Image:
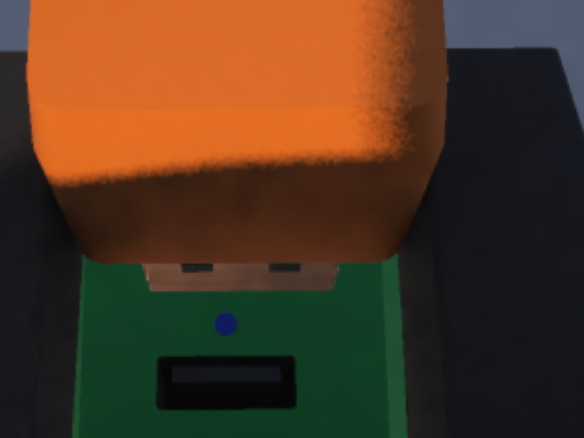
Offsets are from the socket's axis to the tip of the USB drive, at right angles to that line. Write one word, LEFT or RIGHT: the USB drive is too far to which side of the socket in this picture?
RIGHT
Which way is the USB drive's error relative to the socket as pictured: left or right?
Right
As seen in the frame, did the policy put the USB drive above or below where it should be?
Above
